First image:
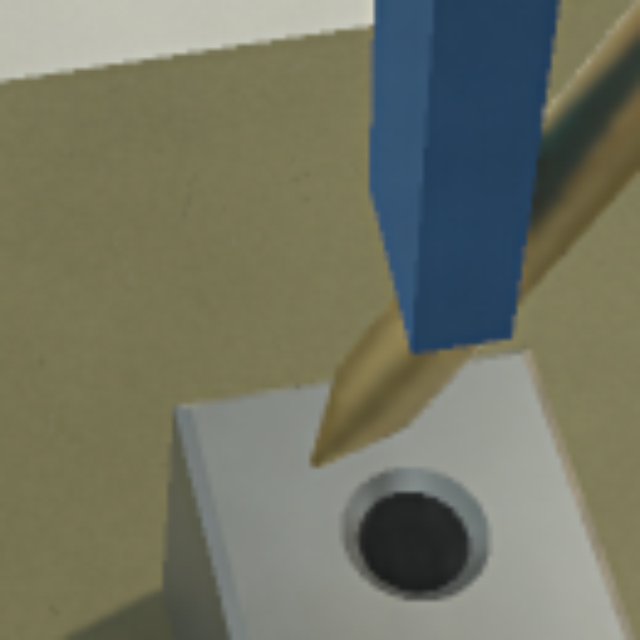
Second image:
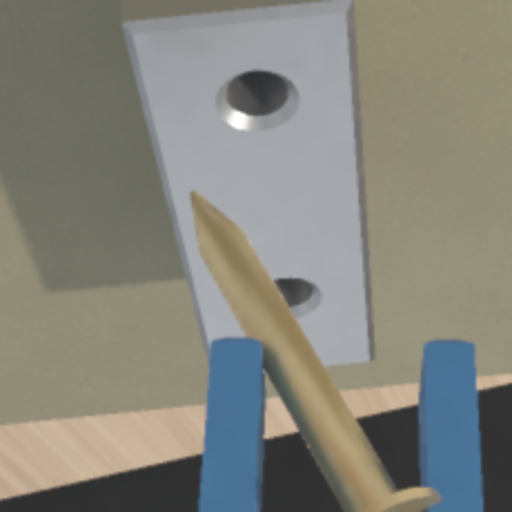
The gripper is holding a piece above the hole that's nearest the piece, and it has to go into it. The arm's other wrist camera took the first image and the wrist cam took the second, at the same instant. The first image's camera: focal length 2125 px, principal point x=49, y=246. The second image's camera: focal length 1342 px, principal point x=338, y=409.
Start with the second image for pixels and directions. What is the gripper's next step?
Swing the piece's tail end 21° left and 2° away from the camera, pivoting on its tip. Shift the piece 7.2 mm right and 0.9 mm towards the camera. Then guide it straight in.
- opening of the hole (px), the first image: x=415, y=533
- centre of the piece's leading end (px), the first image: x=315, y=462
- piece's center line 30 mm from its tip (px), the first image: x=611, y=118
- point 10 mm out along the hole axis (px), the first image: x=438, y=451
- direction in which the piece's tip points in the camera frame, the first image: [-0.34, 0.58, 0.74]
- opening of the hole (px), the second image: x=257, y=101
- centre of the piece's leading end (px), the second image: x=193, y=192
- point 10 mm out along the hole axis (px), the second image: x=262, y=173
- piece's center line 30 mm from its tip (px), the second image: x=322, y=416
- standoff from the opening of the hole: 11.5 mm
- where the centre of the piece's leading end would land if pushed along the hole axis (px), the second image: x=190, y=109
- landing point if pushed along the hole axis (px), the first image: x=298, y=556
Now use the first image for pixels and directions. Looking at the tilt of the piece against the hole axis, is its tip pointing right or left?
left
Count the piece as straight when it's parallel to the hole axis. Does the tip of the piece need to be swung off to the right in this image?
Yes.
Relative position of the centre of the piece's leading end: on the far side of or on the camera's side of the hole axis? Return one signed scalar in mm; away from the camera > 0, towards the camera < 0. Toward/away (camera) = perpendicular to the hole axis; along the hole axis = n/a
-3.4
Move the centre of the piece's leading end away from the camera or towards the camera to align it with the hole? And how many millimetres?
away, 3.4 mm
